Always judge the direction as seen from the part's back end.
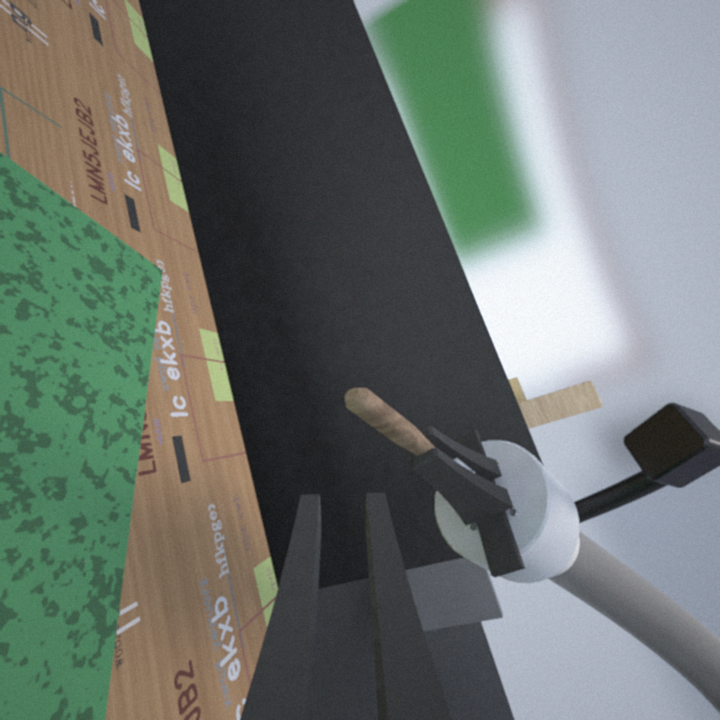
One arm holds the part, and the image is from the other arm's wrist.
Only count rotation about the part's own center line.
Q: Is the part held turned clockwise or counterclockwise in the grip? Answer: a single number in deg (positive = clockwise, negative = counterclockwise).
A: -19

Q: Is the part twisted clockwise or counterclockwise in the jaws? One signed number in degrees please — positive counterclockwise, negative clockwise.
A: 19
